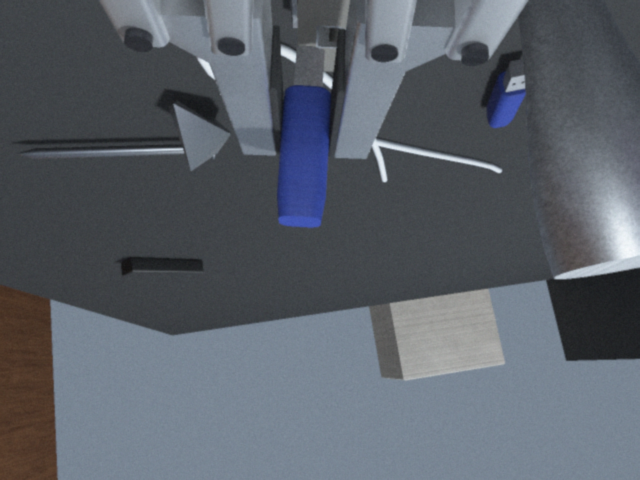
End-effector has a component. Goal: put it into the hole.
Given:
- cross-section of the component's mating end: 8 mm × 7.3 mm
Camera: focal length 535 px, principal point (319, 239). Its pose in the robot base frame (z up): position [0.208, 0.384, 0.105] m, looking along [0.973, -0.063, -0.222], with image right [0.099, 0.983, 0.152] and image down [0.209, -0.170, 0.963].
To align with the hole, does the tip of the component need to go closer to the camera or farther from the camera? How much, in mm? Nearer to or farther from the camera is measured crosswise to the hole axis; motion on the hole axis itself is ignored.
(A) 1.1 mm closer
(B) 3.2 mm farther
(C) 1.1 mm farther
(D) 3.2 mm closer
A

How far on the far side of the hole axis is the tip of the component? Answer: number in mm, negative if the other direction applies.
1.1

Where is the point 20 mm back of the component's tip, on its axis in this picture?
(306, 124)

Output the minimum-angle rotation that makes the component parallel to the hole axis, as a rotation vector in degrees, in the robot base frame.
[-1, 0, 0]

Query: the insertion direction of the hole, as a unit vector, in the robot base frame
[0.02, 0.18, -0.98]

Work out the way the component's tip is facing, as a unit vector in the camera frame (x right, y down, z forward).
[0.05, -0.97, 0.23]

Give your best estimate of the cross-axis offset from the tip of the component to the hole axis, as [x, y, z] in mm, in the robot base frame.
[-0.5, 5.9, 1.1]

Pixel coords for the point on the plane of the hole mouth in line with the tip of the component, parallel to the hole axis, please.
(311, 39)

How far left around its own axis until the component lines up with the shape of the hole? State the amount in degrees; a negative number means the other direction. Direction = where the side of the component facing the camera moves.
1

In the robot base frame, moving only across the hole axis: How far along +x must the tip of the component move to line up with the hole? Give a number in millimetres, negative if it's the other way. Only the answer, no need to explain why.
-0.5

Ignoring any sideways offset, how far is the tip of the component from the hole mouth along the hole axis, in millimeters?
4.5 mm

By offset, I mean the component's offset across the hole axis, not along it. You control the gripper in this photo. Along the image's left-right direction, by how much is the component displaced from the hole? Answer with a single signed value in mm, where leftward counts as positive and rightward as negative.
+5.9 mm

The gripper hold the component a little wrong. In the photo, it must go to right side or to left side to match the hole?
Right side

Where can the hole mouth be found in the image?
(333, 37)

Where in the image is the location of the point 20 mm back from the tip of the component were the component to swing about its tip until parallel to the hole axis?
(307, 124)

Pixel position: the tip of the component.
(310, 54)
